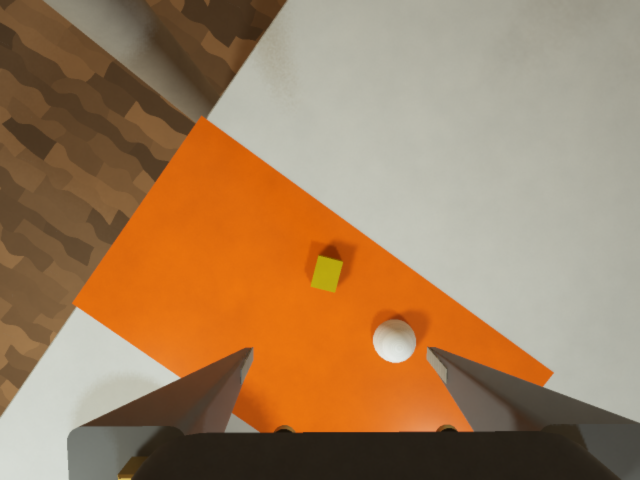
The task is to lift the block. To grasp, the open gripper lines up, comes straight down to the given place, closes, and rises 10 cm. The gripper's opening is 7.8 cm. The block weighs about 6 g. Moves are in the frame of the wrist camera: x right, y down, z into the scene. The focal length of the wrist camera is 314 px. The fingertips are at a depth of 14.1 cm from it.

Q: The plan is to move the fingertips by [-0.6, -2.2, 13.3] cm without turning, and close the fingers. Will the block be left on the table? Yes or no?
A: No

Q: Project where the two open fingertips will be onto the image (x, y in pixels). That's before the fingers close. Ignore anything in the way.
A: [278, 273] and [368, 272]

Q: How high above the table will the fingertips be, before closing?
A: 0.5 cm
